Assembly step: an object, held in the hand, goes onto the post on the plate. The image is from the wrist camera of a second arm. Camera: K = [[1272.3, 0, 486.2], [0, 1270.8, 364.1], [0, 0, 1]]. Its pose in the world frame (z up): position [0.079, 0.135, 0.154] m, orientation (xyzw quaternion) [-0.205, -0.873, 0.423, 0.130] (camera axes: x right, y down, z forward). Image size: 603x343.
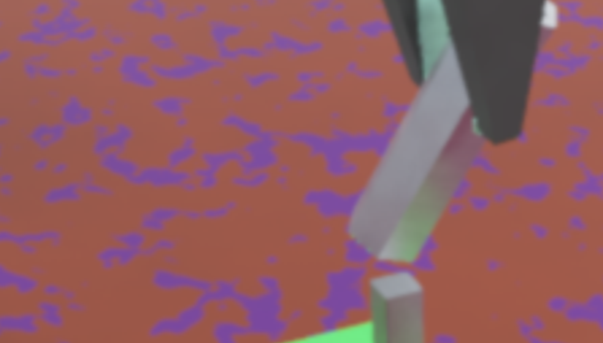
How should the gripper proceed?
Swing the object's back end 26.3° to the left and 10.1° away from the viewer, pivoting on its leading end. Shift the object 1.9 mm to the right and 9.7 mm toward the viewer. Then push it straight on.
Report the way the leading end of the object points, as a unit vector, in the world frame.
[0.34, -0.25, -0.91]
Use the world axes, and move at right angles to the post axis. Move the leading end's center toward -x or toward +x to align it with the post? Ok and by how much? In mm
+x, 2.1 mm
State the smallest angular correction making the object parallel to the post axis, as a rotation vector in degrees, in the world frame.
[19, 20, 2]
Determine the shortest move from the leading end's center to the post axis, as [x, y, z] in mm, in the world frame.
[2.1, 9.6, 0.8]
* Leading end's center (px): [382, 236]
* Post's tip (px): [396, 285]
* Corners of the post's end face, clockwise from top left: [368, 280], [406, 271], [423, 289], [385, 299]
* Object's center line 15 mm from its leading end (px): [423, 165]
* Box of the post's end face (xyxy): [368, 271, 423, 299]
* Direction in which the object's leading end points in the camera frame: [-0.47, 0.67, 0.58]
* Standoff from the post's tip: 3.4 mm
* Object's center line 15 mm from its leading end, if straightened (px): [379, 149]
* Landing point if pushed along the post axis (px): [382, 255]
